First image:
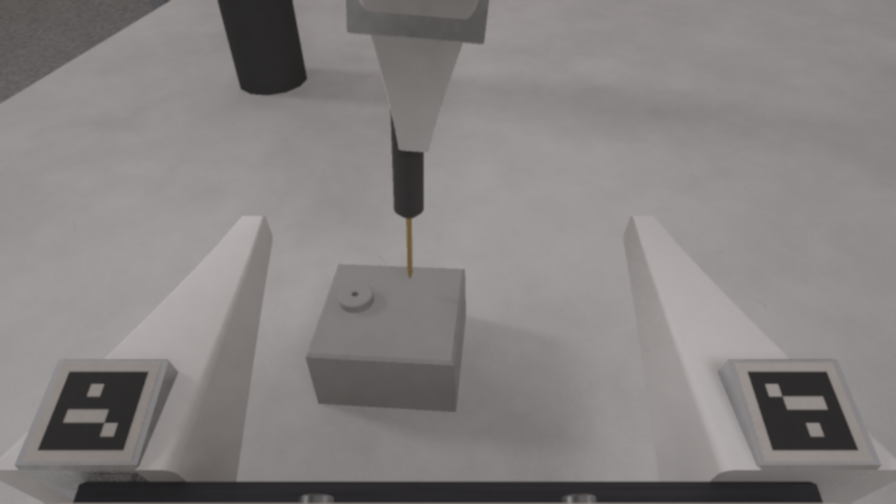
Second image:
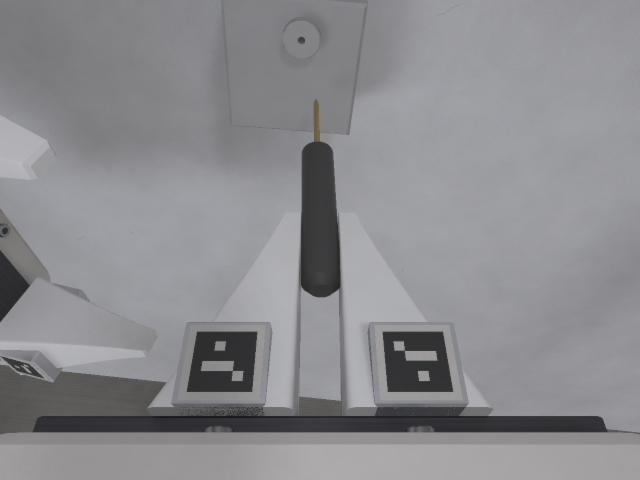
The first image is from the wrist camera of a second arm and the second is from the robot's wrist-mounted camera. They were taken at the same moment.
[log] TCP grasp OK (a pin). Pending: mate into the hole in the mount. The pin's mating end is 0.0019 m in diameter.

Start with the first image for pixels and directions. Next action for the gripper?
Tilt the pin's tail end 4° left and 2° to the near side, pivoting on its tip. Shift the pin 19.7 mm left and 0.7 mm to the near side. Then guide it straight in.
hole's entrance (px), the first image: (355, 293)
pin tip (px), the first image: (410, 278)
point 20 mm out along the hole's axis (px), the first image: (347, 249)
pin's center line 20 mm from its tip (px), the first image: (409, 232)
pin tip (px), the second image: (315, 99)
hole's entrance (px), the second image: (301, 41)
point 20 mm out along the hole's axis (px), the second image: (297, 71)
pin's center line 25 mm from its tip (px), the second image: (317, 144)
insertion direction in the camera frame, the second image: [0.03, -0.73, 0.68]
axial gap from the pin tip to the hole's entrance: 2.5 mm
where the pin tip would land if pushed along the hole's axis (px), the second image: (316, 95)
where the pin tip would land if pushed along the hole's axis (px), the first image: (410, 284)

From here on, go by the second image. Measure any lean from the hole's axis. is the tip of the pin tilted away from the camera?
no

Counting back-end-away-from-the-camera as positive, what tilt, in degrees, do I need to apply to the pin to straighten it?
-3 degrees
